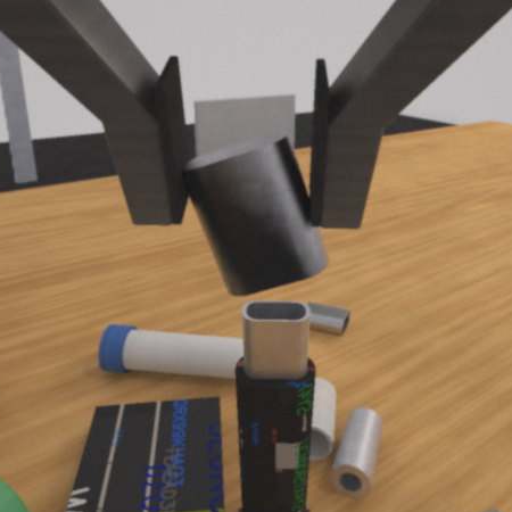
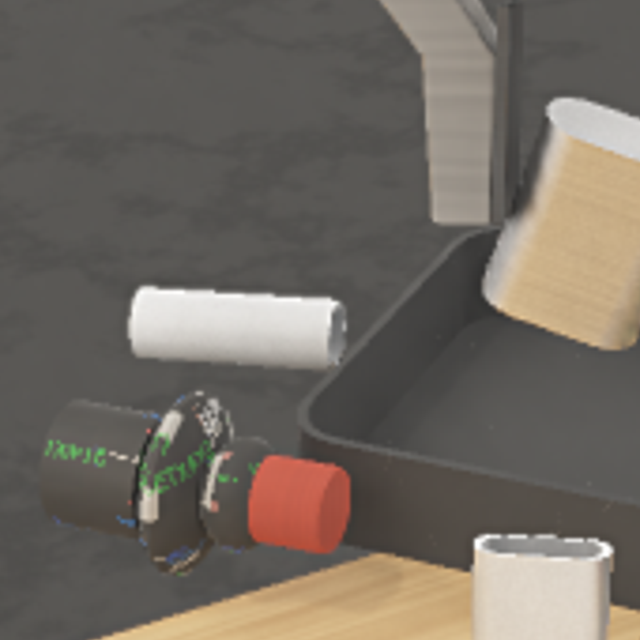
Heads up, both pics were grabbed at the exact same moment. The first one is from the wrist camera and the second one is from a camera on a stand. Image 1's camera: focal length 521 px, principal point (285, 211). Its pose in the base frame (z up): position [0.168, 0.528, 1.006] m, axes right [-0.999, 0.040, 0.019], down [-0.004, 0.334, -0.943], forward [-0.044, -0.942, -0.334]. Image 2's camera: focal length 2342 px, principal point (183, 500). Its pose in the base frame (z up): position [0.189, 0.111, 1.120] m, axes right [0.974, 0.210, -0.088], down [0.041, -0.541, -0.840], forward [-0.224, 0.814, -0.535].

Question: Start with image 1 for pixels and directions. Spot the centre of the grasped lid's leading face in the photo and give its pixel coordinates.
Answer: (278, 274)
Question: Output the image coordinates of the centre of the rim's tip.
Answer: (276, 310)
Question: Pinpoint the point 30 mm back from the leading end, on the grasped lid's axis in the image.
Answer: (233, 151)
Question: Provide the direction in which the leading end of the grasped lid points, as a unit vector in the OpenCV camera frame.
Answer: [0.31, 0.90, 0.31]
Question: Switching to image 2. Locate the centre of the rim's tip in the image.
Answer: (542, 546)
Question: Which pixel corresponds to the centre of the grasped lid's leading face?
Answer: (559, 311)
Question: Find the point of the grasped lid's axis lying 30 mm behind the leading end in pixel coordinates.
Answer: (628, 137)
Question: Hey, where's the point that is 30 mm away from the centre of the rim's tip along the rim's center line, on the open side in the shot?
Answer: (547, 348)
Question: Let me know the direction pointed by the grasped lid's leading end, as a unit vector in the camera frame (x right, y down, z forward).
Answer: [-0.23, 0.77, 0.60]
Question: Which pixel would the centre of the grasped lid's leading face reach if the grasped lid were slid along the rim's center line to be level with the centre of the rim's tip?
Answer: (554, 500)
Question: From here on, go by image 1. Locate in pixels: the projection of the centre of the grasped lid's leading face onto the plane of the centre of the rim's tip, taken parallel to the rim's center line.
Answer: (277, 364)
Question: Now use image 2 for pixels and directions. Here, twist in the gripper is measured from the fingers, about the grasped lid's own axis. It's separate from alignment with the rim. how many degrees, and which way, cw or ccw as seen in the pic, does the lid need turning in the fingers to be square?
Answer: 2° ccw
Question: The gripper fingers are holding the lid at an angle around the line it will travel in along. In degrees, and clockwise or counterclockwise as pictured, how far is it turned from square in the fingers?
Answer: 2 degrees, clockwise
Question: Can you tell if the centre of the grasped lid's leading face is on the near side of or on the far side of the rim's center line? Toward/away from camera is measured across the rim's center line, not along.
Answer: Far side
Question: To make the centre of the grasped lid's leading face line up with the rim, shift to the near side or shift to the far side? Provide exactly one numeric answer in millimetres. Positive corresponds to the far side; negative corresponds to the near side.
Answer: -20.0
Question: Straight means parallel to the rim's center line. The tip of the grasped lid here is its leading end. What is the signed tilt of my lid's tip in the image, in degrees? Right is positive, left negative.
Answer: -18°
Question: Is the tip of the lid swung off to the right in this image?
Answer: No.
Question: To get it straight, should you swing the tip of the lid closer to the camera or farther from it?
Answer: closer
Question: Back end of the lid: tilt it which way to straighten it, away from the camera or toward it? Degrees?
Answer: Away from the camera, 15°
